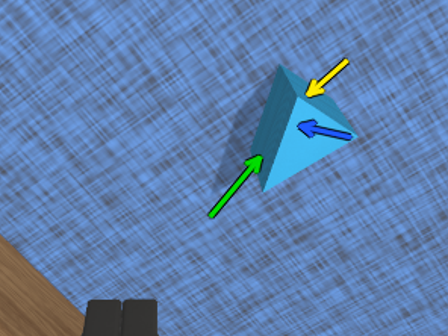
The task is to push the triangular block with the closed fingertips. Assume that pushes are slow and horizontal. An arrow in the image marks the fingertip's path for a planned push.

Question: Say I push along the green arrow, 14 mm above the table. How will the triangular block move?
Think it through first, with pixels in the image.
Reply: The push goes from (211, 215) to (259, 157).
In the image, it goes mostly up.
The center of mass is at (295, 122). Projected to the push's height, it's at (293, 118).
The push's line passes through the center of mass.
Pushing up, through the center of mass, slides it with almost no turn.
Answer: It slides along with almost no turn.
